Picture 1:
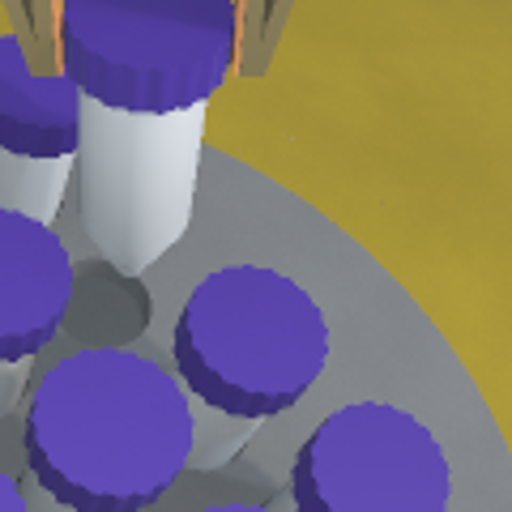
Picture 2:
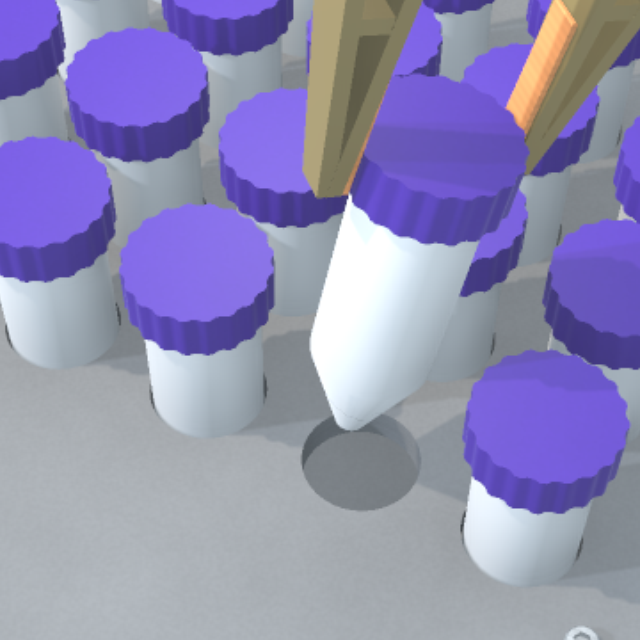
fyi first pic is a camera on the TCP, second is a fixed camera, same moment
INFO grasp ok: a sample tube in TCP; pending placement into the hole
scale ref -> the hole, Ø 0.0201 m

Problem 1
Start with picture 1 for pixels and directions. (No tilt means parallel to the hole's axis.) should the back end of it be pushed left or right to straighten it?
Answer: right
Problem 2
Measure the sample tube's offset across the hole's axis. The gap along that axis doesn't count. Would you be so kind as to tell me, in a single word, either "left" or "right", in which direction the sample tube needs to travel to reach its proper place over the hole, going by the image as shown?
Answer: left
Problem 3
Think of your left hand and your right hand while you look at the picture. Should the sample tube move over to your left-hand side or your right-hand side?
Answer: It should move over to the left-hand side.
